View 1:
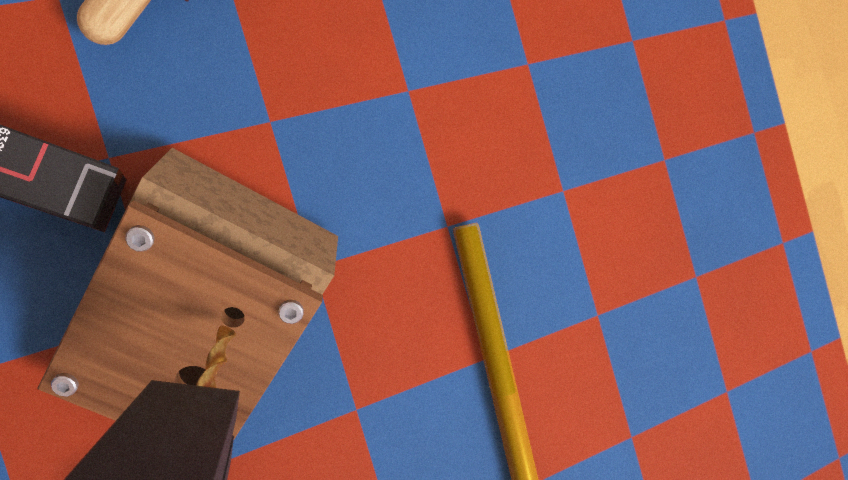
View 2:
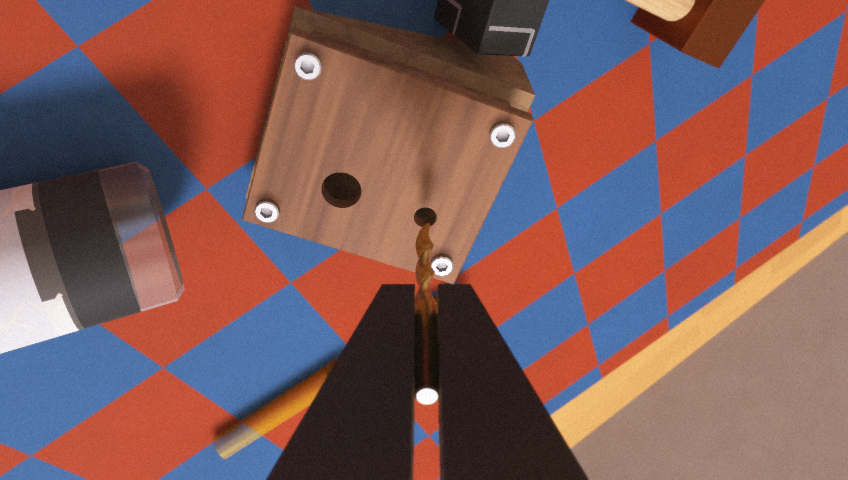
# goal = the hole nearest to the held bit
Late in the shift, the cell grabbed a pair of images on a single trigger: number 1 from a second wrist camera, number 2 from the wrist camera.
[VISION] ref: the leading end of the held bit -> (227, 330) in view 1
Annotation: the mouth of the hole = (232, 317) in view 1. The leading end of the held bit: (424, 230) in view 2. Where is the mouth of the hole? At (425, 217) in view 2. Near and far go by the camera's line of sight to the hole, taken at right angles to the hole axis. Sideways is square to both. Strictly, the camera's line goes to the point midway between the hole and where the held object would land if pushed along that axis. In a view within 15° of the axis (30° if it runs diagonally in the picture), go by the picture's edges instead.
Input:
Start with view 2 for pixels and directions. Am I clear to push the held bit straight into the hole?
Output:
Yes. It's lined up and straight, so guide it straight in.
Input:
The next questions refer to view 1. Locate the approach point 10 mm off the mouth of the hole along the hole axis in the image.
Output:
(224, 339)
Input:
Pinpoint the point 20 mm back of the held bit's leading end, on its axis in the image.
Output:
(209, 380)
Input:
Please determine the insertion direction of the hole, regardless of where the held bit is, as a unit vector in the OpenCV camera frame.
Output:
[-0.08, -0.40, 0.91]
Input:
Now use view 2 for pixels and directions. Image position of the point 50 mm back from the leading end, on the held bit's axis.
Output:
(426, 375)
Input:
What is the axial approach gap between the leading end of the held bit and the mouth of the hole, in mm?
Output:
6 mm
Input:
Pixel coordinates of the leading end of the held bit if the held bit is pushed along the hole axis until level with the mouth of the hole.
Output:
(424, 217)
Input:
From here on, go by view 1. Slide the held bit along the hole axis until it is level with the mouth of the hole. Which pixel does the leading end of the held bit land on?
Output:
(232, 317)
